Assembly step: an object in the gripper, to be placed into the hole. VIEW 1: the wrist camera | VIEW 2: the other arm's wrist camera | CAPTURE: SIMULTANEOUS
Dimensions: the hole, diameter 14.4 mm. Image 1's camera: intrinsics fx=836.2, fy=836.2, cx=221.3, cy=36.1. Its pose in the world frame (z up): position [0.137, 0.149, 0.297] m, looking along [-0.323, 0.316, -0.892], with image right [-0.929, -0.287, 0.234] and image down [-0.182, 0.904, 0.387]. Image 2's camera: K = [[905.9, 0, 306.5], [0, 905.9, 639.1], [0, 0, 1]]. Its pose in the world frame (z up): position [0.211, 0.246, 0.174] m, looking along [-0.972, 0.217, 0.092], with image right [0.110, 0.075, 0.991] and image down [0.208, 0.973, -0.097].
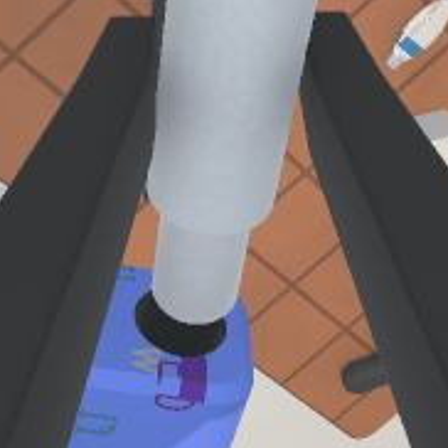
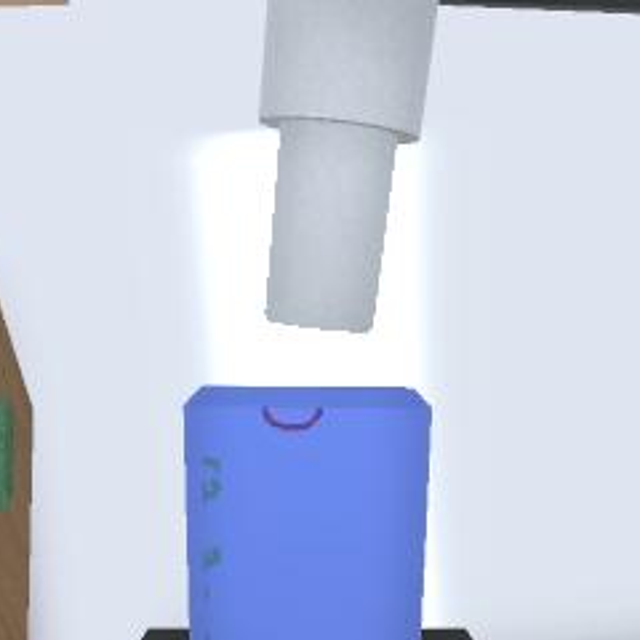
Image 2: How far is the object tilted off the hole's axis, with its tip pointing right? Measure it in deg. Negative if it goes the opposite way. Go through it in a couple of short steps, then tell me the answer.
Tip at (318, 326)
30 mm back along its center line: (347, 52)
If it were straight, that would be at (322, 59)
The difference has a component of 24.7 px right
At about 8.54 px/mm, that's 24.7 / 8.54 = 2.9 mm
Its back end leans asin(2.9 / 30) = 6° that way, so its tip points left
Answer: -6
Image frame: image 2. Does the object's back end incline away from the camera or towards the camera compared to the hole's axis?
towards
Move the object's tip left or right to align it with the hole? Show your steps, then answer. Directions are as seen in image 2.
Tip at (318, 326), hole at (310, 386)
Gap along the axis ≈ 7.4 mm
Pushed straight in, it lands at (317, 386)
Its miss has a component of 7.3 px right
Scale that way ≈ 7.69 px/mm
Offset = 7.3 / 7.69 = 0.9 mm
Answer: left
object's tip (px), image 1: (194, 290)
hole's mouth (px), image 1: (180, 320)
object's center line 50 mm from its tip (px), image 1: (236, 30)
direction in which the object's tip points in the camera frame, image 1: [-0.13, 0.85, 0.51]
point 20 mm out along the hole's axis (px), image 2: (312, 218)
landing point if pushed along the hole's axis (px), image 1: (184, 324)
